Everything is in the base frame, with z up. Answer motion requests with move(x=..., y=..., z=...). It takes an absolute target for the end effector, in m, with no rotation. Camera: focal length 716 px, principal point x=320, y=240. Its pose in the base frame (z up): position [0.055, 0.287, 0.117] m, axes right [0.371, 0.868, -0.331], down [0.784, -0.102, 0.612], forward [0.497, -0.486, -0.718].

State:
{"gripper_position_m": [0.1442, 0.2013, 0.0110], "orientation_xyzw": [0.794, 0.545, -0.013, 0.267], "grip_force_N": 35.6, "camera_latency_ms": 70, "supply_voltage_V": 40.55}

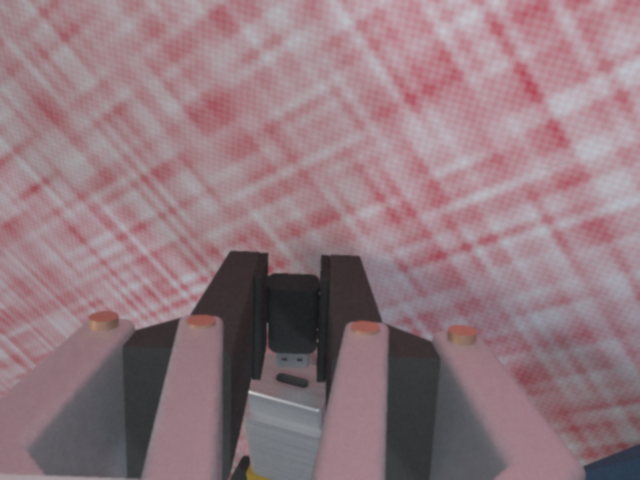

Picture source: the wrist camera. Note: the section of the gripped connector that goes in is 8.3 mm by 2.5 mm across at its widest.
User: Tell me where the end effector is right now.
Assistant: [0.1442, 0.2013, 0.0110]
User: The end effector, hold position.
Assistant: move(x=0.1442, y=0.2013, z=0.0110)
